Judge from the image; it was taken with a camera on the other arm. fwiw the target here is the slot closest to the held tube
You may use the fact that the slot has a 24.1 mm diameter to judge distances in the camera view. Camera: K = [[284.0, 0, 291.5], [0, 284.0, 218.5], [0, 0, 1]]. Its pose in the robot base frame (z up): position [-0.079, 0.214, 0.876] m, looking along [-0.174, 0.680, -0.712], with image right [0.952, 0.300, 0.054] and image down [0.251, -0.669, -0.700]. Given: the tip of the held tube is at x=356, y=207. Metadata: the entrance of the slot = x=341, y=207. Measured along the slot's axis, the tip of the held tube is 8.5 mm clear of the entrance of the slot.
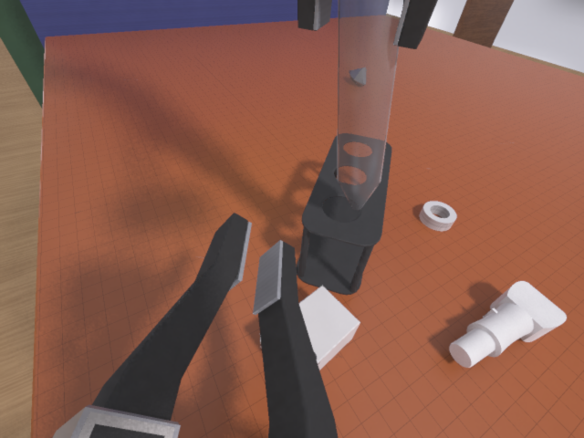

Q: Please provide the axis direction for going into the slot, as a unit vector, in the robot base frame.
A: [0.00, 0.00, -1.00]
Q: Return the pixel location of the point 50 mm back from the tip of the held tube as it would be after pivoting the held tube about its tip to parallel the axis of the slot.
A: x=379, y=130
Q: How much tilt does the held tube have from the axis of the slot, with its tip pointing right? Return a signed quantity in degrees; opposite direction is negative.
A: +9.3
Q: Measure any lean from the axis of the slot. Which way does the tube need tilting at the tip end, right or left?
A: Left
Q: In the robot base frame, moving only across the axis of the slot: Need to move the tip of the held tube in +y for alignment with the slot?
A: yes
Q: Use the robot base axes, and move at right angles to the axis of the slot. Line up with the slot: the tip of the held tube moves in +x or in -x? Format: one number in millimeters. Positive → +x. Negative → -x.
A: -9.1
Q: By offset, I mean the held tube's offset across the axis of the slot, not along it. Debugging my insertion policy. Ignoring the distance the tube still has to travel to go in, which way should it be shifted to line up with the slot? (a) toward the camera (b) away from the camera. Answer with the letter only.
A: b
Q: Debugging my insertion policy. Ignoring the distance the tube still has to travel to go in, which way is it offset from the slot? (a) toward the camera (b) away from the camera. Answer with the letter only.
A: a
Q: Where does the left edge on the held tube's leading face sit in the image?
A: x=351, y=206
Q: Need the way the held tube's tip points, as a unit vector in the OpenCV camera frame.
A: [0.10, 0.72, 0.68]
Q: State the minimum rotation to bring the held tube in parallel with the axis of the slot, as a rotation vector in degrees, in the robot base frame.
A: [-1, 9, 0]
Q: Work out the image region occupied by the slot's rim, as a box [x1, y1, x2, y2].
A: [322, 195, 359, 220]
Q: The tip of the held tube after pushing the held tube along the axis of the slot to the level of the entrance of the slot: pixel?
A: x=353, y=217
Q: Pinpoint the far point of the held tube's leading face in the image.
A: x=357, y=203
